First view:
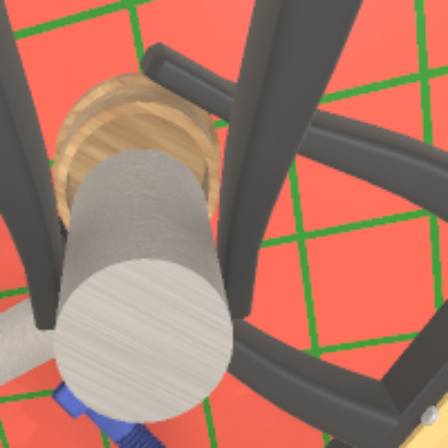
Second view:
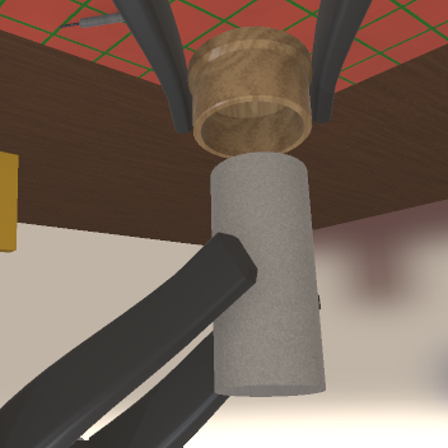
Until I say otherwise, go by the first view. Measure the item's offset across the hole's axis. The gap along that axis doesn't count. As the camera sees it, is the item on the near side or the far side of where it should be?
the far side

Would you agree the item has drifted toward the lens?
No
